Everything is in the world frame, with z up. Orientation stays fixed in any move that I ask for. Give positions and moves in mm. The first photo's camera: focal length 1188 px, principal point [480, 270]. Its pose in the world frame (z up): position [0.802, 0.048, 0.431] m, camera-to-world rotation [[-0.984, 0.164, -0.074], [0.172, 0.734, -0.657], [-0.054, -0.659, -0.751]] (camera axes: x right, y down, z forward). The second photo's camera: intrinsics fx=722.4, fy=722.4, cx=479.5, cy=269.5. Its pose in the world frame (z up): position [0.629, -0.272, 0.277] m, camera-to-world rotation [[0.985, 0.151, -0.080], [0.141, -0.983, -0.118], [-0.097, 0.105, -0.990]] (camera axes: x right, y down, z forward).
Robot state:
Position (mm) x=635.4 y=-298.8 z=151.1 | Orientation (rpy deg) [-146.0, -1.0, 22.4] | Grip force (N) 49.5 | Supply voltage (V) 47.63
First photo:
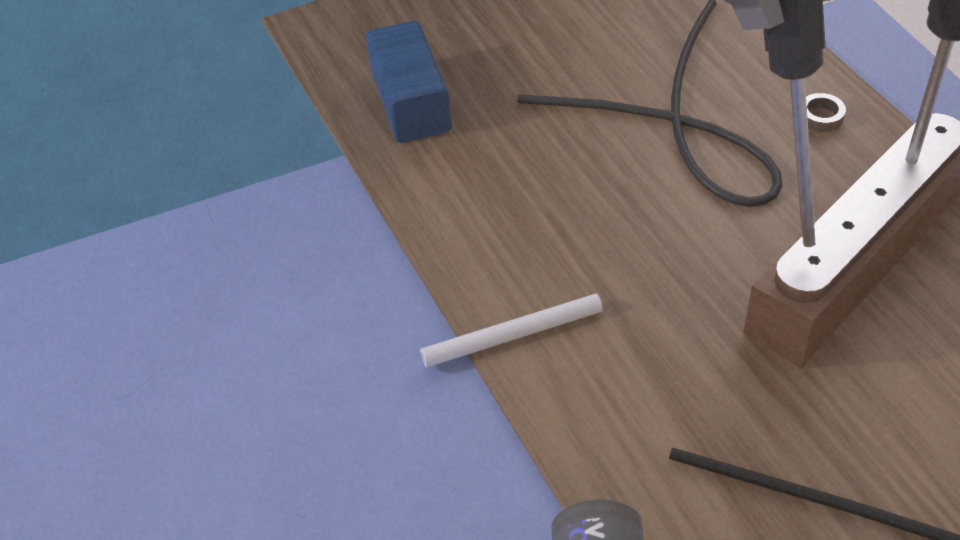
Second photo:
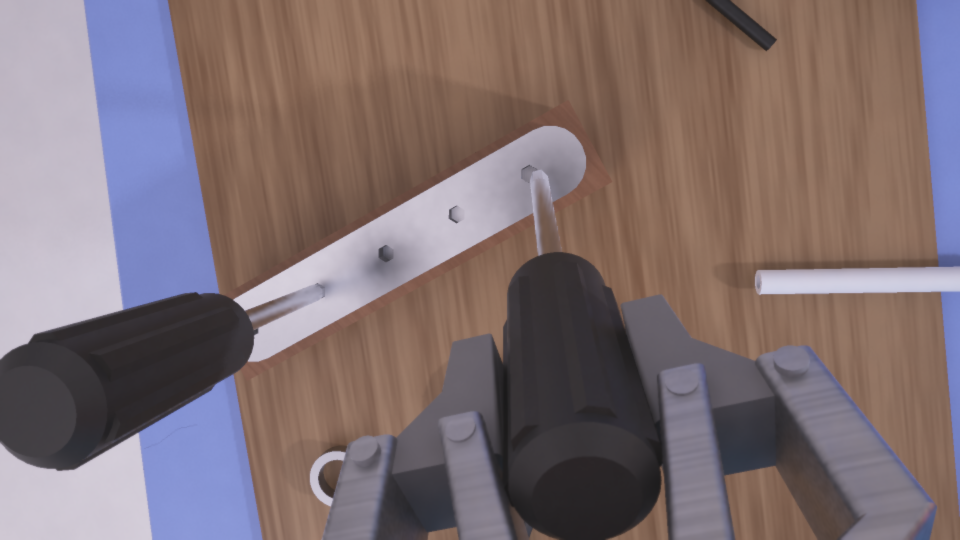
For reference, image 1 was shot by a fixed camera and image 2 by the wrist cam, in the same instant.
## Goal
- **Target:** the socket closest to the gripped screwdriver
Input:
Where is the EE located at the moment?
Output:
x=635.4 y=-298.8 z=151.1
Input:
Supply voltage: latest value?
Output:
47.63 V
